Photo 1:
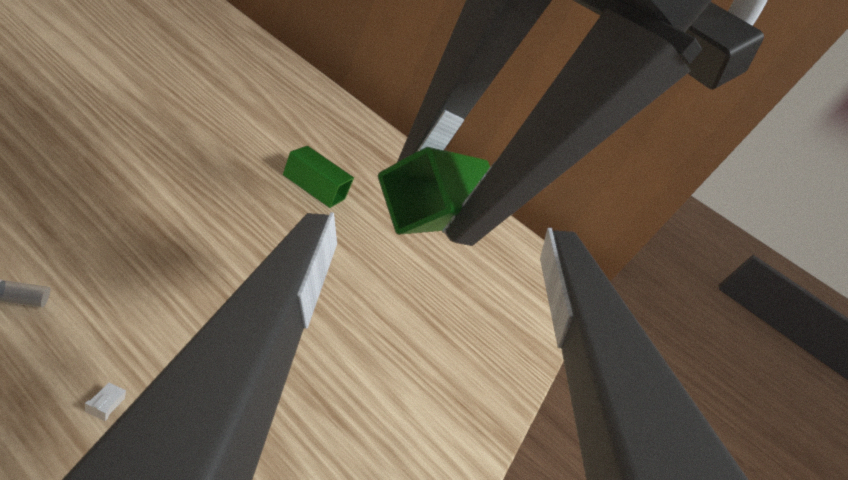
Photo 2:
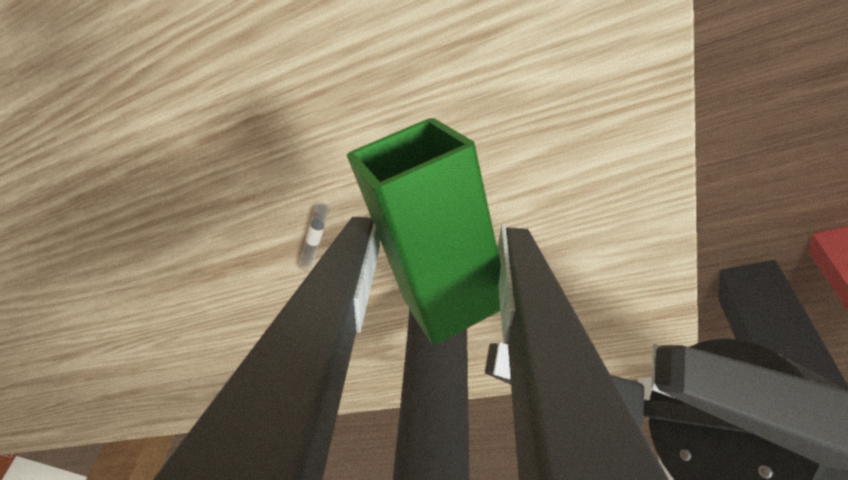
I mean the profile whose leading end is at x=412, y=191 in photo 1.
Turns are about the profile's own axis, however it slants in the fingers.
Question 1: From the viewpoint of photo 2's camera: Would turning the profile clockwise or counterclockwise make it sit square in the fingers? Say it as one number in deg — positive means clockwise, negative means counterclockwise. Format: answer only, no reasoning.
28
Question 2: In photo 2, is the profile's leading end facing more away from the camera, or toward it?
Away
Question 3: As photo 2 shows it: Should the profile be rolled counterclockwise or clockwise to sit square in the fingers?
Clockwise
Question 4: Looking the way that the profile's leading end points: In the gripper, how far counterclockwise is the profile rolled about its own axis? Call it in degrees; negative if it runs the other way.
28
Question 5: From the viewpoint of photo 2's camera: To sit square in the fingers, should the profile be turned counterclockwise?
No
